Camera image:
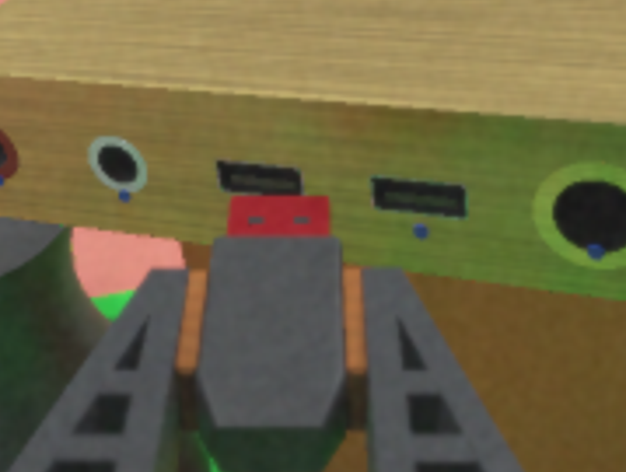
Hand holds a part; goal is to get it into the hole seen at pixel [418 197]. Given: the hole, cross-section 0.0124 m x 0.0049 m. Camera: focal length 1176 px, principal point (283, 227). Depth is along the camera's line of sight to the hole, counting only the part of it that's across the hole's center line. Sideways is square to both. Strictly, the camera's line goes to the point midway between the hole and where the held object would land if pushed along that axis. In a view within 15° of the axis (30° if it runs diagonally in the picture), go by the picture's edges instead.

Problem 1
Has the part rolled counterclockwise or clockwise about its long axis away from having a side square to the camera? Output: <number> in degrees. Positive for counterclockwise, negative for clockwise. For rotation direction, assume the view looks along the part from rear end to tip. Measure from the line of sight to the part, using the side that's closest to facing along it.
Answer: +3
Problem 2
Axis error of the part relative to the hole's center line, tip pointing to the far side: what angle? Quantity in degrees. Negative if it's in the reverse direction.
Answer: +14
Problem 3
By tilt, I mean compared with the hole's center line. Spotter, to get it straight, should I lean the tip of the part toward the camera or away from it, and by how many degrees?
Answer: Toward the camera, 14°
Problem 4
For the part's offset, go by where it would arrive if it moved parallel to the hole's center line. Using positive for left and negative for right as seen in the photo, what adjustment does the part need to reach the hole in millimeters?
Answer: -13.7 mm
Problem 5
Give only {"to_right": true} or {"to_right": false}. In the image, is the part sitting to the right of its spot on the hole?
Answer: {"to_right": false}
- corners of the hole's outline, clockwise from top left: (371, 176), (464, 186), (466, 218), (374, 207)
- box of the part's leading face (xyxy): [230, 195, 329, 227]
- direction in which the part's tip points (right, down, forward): [0.02, -0.54, 0.84]
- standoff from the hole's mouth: 13.1 mm
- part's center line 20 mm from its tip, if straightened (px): (209, 312)
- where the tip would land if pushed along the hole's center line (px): (319, 155)
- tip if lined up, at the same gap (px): (385, 256)
